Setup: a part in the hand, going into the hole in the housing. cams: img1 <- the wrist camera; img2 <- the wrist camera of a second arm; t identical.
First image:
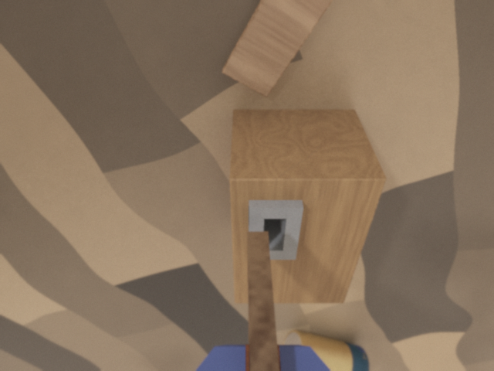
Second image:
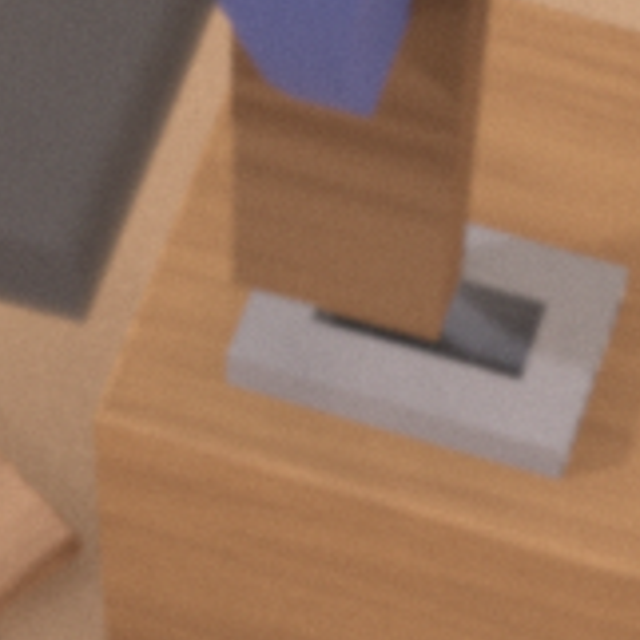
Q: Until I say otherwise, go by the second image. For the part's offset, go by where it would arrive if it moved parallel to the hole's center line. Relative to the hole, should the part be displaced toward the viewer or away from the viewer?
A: Away from the viewer
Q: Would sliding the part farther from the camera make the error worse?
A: No
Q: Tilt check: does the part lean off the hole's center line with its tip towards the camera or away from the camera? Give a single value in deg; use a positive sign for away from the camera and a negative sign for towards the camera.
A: -1.0
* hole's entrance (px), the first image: (274,235)
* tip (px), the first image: (257,247)
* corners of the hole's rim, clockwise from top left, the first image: (264,218), (286,218), (283,250), (262,250)
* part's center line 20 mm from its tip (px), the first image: (259,300)
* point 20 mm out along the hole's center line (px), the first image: (277,282)
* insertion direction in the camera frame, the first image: [0.00, -0.67, 0.75]
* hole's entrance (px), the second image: (429,311)
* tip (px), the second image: (347,280)
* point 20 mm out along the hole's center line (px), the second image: (448,149)
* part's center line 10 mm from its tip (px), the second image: (351,195)
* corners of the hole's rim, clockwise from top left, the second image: (339,243), (548,302), (520,380), (310,320)
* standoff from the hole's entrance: 10.2 mm
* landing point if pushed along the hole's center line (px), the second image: (341,358)
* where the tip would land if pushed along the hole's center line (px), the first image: (256,225)
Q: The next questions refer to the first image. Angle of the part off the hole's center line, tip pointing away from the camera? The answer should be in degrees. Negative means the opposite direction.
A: 1.1
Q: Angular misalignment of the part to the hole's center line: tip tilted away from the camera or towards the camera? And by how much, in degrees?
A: 1.1° away
